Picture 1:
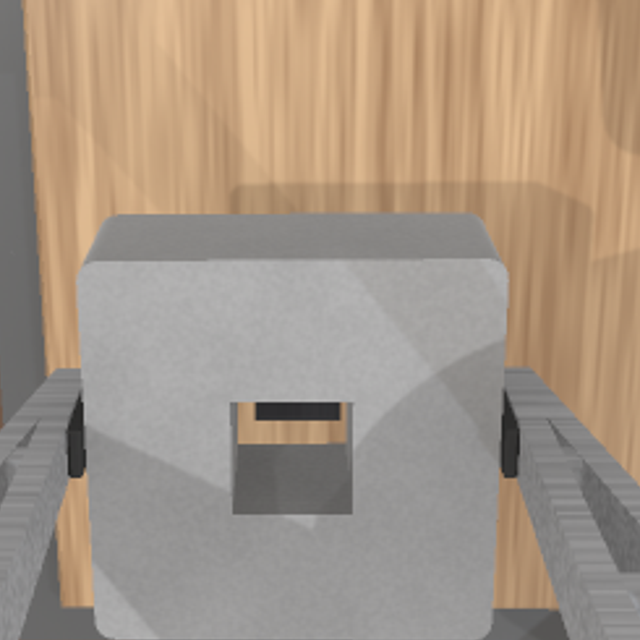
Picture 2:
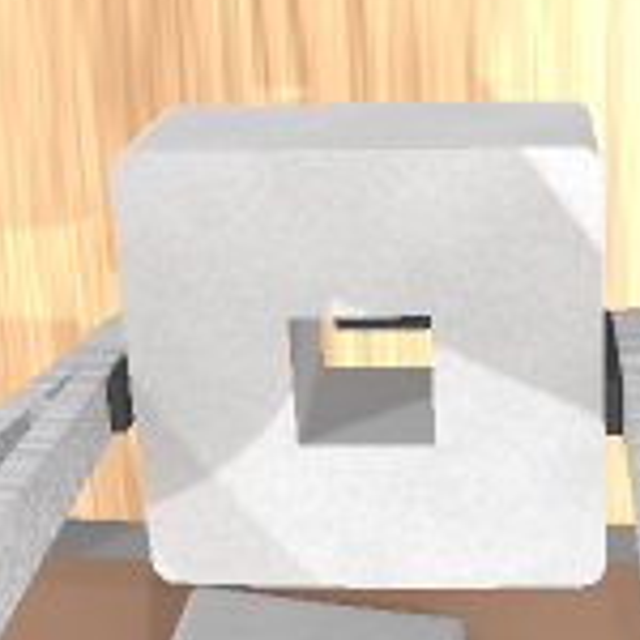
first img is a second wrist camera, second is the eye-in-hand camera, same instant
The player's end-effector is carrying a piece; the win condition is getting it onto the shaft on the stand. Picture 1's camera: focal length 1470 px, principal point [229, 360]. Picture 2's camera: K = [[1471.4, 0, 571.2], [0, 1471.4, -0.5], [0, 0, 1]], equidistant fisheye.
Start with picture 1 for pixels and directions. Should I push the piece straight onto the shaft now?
Yes. It's lined up and straight, so push it straight on.

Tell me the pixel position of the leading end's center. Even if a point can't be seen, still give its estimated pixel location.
[291, 393]

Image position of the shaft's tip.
[297, 382]

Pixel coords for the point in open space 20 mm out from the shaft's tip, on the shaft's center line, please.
[298, 442]

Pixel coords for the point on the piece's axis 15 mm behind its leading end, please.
[291, 439]

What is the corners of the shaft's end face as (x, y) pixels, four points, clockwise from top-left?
[260, 348], [334, 348], [333, 416], [261, 416]

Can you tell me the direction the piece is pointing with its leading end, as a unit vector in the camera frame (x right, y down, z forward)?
[0.04, -0.34, 0.94]

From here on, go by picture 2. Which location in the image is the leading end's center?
[382, 309]

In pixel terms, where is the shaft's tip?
[379, 286]

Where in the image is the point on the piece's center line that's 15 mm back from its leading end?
[368, 360]

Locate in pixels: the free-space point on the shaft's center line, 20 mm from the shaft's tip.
[361, 350]

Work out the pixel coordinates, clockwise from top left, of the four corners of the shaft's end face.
[335, 246], [419, 246], [423, 325], [340, 325]

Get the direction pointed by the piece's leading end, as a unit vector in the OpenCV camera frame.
[-0.03, -0.15, 0.99]

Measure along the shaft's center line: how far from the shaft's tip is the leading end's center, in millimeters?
6 mm

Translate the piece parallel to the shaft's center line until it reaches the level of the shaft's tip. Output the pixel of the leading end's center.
[386, 292]

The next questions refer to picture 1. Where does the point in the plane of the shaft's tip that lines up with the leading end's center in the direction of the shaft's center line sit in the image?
[291, 377]

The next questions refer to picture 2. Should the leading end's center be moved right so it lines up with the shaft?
No

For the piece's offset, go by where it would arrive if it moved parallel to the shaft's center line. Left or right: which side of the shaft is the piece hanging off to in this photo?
right
